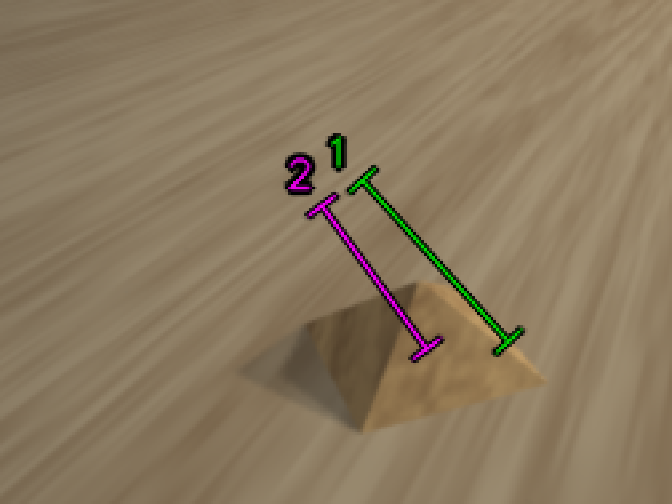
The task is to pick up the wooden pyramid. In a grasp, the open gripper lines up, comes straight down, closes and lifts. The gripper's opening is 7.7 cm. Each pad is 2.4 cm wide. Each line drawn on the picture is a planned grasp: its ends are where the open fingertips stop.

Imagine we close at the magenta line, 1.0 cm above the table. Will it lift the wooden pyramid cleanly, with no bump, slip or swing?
No.
